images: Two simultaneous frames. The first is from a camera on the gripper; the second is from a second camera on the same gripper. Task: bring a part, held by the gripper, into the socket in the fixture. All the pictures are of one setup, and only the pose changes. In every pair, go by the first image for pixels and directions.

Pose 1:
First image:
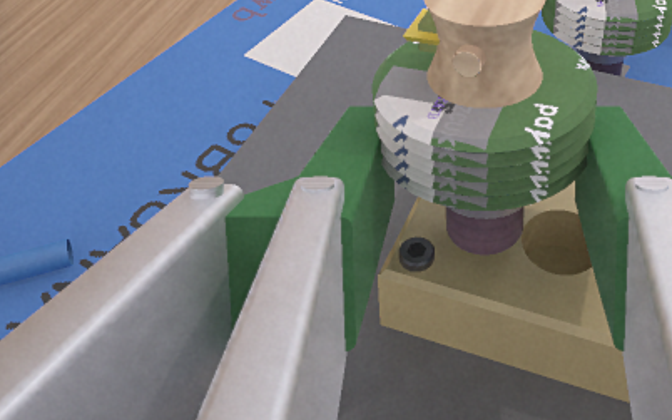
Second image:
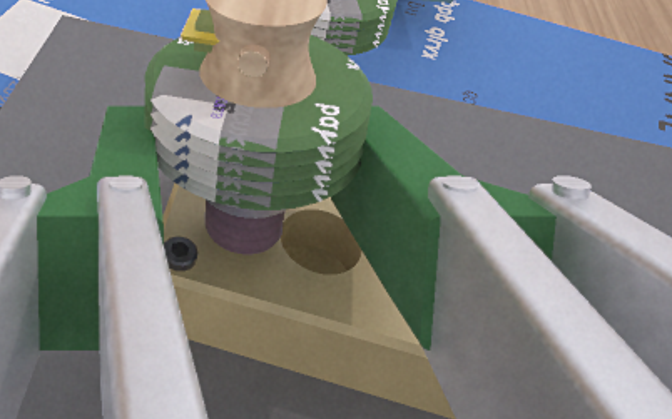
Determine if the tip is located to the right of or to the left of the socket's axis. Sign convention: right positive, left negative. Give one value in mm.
-15
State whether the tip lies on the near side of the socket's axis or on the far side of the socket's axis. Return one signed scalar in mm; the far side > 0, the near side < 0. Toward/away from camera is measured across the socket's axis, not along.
0
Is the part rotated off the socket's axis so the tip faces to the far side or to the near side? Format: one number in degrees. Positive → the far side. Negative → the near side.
-6
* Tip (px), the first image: [484, 227]

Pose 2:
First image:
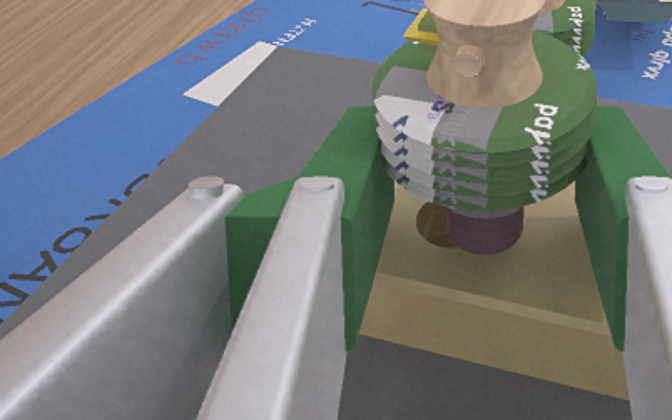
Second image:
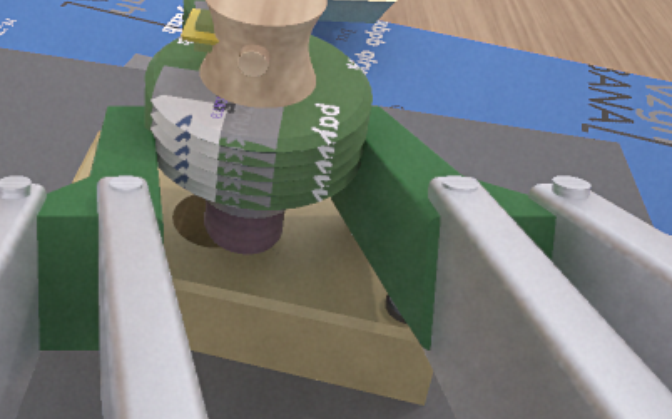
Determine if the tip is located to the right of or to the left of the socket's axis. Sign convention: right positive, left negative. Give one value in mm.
6
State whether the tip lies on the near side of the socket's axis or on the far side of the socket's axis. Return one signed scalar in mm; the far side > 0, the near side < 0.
-3
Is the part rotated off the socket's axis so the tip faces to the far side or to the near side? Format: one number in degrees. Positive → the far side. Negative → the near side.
0
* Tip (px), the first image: [484, 227]

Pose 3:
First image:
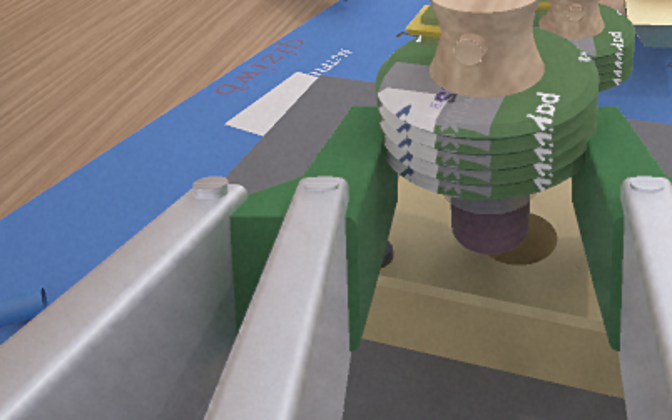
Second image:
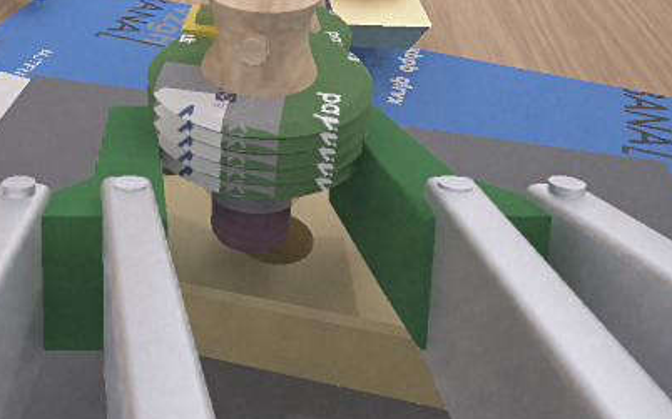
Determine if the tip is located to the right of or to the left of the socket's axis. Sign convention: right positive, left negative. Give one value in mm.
-5
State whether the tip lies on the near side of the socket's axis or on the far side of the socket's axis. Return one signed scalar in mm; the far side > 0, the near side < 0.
-3
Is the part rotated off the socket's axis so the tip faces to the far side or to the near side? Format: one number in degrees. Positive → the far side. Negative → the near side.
0
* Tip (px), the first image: [490, 228]

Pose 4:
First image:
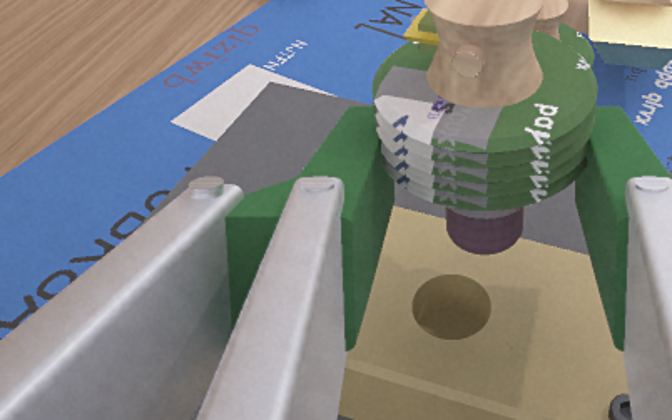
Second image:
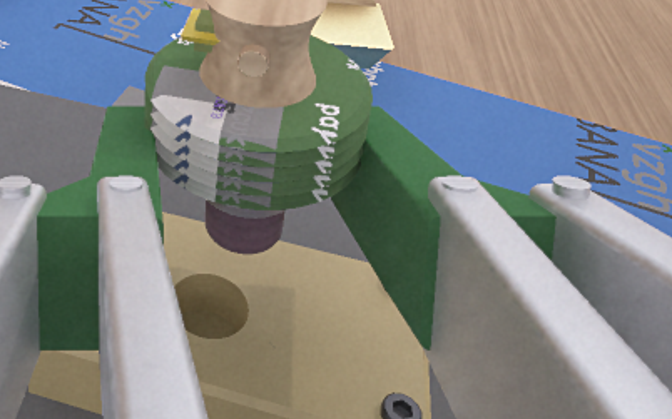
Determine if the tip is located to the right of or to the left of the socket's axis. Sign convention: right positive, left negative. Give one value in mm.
5
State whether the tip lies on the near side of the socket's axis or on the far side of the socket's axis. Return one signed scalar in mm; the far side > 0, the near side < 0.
7
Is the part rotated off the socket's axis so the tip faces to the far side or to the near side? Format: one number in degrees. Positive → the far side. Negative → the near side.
-2
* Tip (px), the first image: [484, 227]
